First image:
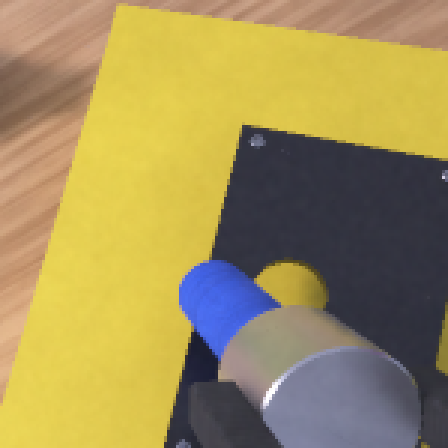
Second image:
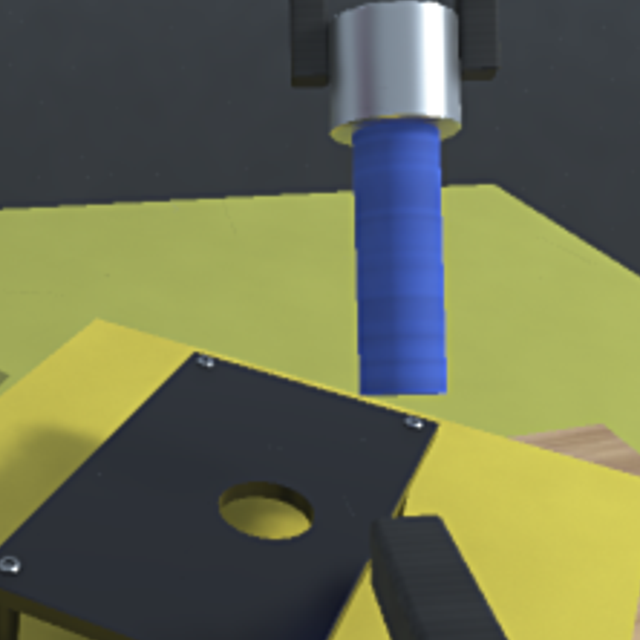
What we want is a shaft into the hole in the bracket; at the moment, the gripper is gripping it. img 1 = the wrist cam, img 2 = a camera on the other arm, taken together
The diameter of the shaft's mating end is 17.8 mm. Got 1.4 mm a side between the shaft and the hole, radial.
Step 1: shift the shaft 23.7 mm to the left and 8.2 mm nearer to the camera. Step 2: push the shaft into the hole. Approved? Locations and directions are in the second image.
No. Swing the shaft's rear end 11.8° to the right and 30.3° nearer to the camera, pivoting on its bottom. Then make that move, and push it straight in.
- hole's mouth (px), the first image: [289, 292]
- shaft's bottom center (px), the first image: [212, 293]
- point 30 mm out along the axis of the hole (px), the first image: [309, 263]
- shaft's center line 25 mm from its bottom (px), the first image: [241, 323]
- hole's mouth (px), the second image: [266, 509]
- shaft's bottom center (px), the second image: [402, 394]
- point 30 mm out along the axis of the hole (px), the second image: [285, 387]
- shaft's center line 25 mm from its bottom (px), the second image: [399, 273]
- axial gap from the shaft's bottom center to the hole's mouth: 28.8 mm
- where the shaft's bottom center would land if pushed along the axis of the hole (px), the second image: [378, 508]
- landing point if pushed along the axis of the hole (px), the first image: [206, 317]
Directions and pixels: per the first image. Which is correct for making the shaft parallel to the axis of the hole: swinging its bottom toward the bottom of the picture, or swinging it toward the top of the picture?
down
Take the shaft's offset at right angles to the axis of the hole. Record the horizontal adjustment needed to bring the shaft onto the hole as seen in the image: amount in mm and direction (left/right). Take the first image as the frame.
24.2 mm right
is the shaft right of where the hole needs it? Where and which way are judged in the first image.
no
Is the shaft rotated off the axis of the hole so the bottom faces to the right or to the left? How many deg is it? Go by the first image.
9.8° left
